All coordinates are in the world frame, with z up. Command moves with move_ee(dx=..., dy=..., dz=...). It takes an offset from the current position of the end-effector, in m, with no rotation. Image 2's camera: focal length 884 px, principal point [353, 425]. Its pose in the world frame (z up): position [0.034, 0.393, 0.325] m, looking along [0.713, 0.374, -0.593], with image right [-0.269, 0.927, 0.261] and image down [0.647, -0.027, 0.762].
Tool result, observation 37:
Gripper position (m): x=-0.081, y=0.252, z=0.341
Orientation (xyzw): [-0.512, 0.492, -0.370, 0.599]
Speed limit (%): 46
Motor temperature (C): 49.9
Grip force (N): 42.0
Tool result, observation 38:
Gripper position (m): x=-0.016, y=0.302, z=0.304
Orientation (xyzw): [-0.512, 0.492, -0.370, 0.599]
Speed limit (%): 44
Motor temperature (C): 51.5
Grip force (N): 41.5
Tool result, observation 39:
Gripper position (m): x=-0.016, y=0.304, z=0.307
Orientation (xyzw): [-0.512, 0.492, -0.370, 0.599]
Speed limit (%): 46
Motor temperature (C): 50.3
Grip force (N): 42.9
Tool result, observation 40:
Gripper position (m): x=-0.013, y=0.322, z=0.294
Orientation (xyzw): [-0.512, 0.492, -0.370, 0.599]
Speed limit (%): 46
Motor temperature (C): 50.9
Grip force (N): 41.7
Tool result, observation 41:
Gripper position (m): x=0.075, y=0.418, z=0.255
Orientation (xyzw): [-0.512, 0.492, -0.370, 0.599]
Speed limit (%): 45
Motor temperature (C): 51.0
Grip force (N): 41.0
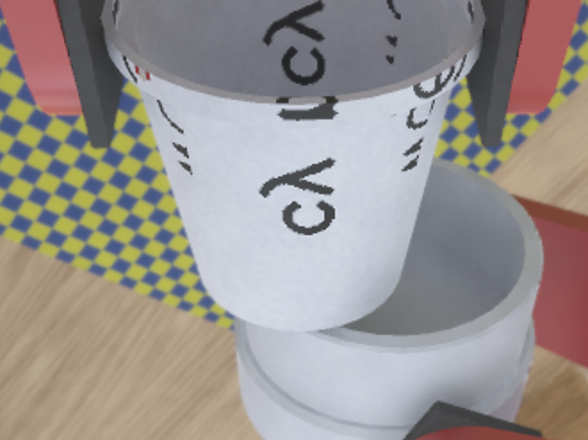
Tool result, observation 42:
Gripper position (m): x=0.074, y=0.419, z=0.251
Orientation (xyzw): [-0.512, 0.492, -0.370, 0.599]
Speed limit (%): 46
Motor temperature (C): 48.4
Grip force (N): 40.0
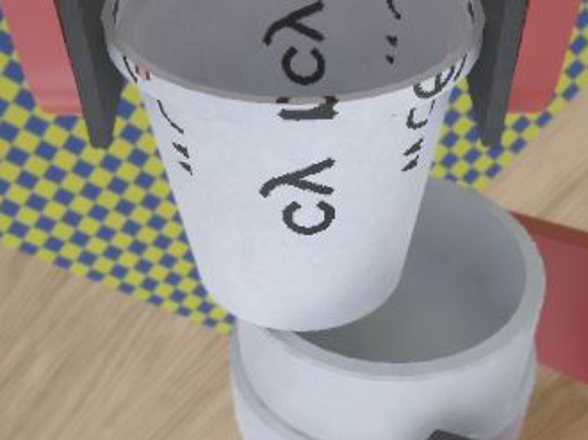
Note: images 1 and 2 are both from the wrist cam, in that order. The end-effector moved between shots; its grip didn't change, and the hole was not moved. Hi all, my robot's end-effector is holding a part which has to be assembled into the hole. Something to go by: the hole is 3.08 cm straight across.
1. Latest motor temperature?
48.4 C

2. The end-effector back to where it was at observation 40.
move_ee(dx=-0.087, dy=-0.097, dz=0.043)

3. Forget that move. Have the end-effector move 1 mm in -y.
move_ee(dx=0.000, dy=-0.001, dz=0.000)
